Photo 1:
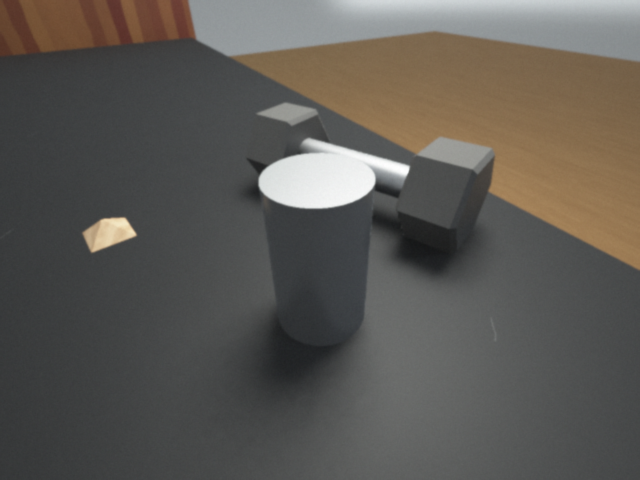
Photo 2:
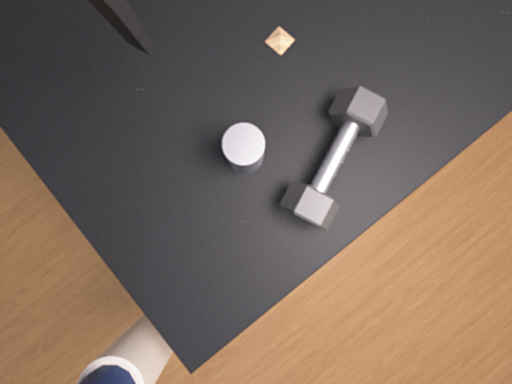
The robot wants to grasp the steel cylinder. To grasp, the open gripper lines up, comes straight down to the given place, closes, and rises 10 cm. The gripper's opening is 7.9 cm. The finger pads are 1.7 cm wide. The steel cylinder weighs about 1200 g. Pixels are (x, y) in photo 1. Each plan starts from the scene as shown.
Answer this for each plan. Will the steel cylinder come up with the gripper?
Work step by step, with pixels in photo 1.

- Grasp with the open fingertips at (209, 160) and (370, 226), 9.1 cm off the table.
Way in: clear.
Between the pads: nothing. They close 0.8 cm short of it.
Answer: No

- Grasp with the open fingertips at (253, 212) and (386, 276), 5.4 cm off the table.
Way in: clear.
The fingers overlap it by 2.9 cm from their tips.
Width at the pads: 4.8 cm
Once gripped, the pads press on it head-on.
Weight: about 1200 g
Center of mass: (319, 252), 0.6 cm horizontally from the middle of where it's gripped
The pads can hold that.
Answer: Yes

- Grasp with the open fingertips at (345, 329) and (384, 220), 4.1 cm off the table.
Way in: clear.
The fingers overlap it by 4.2 cm from their tips.
They meet a corner or a slope.
That's too steep for friction to hold.
Answer: No

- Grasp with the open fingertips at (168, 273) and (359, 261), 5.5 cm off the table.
Way in: a finger hits the steel cylinder at (359, 196).
Answer: No

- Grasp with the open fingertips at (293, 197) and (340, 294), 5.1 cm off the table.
Way in: clear.
The fingers overlap it by 3.2 cm from their tips.
Width at the pads: 4.8 cm
Once gripped, the pads press on it head-on.
Weight: about 1200 g
Center of mass: (319, 252), 0.3 cm horizontally from the middle of where it's gripped
The pads can hold that.
Answer: Yes

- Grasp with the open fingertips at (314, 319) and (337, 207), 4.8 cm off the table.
Way in: clear.
The fingers overlap it by 3.5 cm from their tips.
Width at the pads: 4.8 cm
Once gripped, the pads press on it head-on.
Weight: about 1200 g
Center of mass: (319, 252), 0.5 cm horizontally from the middle of where it's gripped
The pads can hold that.
Answer: Yes
